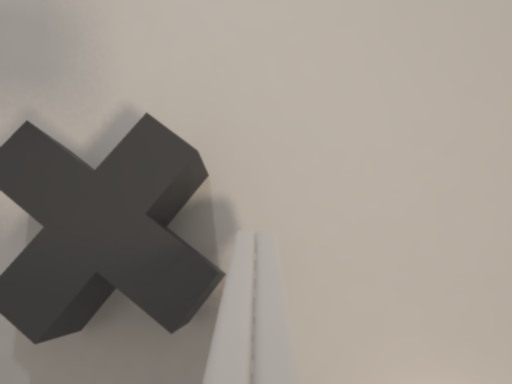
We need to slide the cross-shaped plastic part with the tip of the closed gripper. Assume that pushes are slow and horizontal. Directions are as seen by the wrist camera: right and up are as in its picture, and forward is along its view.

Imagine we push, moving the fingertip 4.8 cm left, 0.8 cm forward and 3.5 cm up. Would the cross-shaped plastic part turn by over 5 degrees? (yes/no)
yes

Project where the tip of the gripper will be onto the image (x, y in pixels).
(101, 128)

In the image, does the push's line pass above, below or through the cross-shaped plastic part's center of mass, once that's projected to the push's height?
Above it
